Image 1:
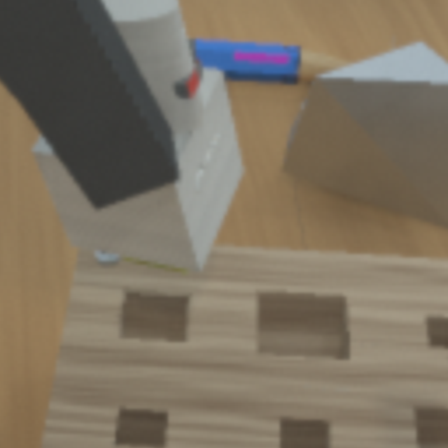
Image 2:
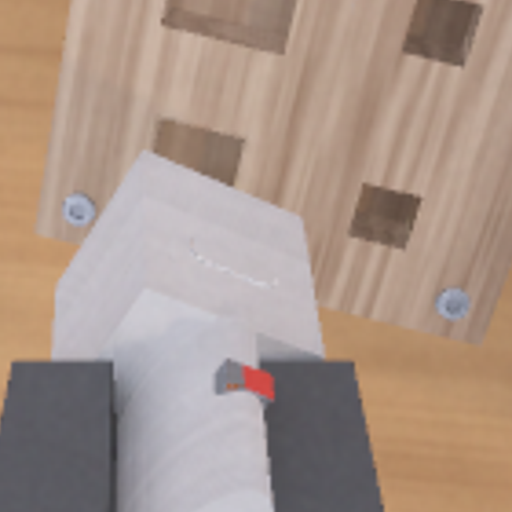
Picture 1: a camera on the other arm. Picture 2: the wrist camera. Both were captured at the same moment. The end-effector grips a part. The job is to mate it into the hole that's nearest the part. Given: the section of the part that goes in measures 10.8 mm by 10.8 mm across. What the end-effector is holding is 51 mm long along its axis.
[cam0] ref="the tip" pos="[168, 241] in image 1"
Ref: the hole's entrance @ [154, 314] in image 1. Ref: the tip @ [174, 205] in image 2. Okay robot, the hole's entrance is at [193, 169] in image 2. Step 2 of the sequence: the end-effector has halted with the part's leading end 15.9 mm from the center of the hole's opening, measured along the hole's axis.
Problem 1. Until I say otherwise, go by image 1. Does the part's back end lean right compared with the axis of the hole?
No

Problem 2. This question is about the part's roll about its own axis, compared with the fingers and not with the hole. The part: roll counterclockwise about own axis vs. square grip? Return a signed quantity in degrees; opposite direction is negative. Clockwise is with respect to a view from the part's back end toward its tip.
-29

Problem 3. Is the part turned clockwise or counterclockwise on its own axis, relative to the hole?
Clockwise

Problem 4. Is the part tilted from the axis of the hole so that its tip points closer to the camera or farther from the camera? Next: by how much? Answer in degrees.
Farther, 13°

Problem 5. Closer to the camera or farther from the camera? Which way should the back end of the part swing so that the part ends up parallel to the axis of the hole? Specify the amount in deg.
Farther, 13°
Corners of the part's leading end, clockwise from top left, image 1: [150, 211], [209, 222], [186, 273], [127, 261]
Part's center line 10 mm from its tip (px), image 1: [156, 202]
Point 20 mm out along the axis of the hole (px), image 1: [156, 221]
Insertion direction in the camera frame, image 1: [-0.04, 0.77, 0.64]
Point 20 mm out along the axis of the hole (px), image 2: [168, 235]
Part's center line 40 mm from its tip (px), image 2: [186, 468]
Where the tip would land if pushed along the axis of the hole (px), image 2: [194, 155]
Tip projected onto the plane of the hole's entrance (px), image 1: [166, 314]

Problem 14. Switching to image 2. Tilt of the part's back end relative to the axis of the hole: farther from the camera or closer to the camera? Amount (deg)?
Farther, 10°

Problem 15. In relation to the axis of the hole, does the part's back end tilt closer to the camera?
No

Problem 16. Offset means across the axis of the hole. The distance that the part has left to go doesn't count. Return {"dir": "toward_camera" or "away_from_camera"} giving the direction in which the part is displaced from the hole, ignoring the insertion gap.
{"dir": "toward_camera"}
